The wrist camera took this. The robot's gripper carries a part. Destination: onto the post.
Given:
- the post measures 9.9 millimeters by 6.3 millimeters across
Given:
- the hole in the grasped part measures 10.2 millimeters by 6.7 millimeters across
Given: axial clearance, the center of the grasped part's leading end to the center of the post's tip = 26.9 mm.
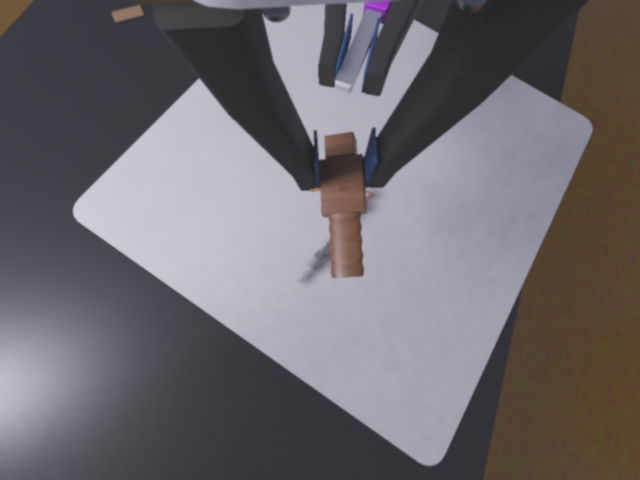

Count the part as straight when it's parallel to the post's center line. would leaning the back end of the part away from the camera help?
no
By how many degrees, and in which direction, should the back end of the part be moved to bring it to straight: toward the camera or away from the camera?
4°, toward the camera
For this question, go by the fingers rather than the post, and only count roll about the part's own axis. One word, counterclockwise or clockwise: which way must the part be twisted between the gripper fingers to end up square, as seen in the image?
clockwise
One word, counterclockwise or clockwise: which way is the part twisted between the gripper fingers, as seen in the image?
counterclockwise
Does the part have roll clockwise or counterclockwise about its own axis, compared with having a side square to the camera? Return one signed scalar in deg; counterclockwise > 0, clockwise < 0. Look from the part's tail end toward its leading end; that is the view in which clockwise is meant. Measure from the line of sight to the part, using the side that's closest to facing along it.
11
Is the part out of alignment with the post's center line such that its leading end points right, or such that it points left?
left
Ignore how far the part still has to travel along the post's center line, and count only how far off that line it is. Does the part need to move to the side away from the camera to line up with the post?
No
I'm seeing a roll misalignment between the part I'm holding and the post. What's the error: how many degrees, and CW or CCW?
14° CCW
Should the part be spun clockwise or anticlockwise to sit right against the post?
clockwise
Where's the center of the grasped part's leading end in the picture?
[340, 138]
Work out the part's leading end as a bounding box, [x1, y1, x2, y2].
[323, 130, 357, 144]
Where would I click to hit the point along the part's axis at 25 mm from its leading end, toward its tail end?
[342, 182]
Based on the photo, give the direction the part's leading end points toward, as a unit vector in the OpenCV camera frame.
[-0.04, -0.99, 0.14]
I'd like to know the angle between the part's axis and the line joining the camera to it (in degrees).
65
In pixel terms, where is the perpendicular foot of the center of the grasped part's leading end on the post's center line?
[325, 127]
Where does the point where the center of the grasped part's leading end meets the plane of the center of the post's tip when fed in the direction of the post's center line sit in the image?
[356, 99]
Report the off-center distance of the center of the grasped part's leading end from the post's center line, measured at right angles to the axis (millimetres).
10
